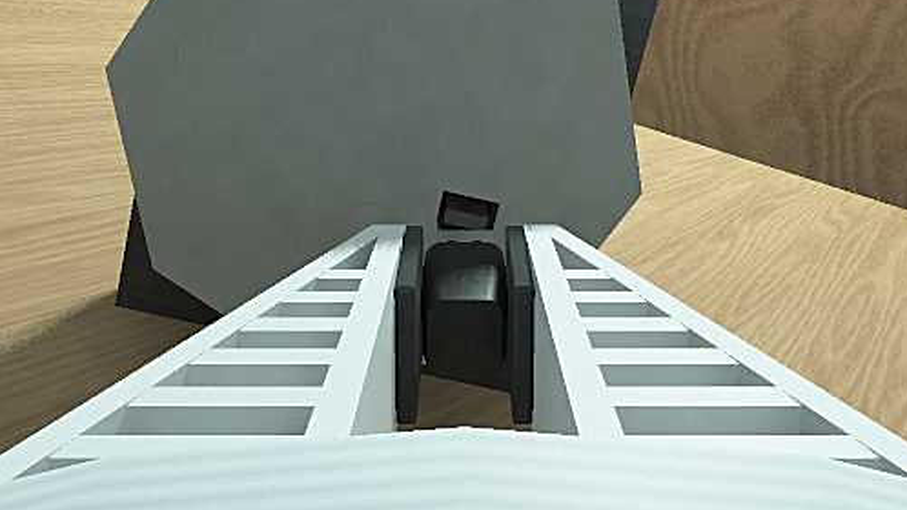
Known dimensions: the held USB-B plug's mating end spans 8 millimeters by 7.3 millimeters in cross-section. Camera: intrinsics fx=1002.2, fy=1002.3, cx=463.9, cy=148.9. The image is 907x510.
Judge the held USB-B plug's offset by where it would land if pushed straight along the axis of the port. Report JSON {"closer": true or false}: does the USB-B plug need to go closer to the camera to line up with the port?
{"closer": true}
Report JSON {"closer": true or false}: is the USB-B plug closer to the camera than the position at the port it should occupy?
{"closer": false}
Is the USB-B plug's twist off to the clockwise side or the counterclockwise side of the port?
counterclockwise
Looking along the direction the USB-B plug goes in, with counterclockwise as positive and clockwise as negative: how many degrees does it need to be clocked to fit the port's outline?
-13°
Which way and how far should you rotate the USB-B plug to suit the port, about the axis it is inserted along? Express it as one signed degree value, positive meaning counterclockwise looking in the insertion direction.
-13°
